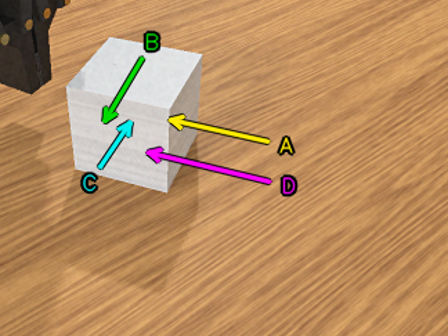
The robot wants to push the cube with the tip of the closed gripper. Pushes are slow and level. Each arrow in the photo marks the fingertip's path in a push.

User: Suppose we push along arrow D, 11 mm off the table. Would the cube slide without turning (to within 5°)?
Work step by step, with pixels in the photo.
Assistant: The push goes from (269, 181) to (148, 152).
In the photo, it goes mostly left.
The center of mass is at (137, 112). Projected to the push's height, it's at (138, 132).
The push's line passes below the center of mass.
Pushing left, below the center of mass, turns it clockwise.
Answer: No.
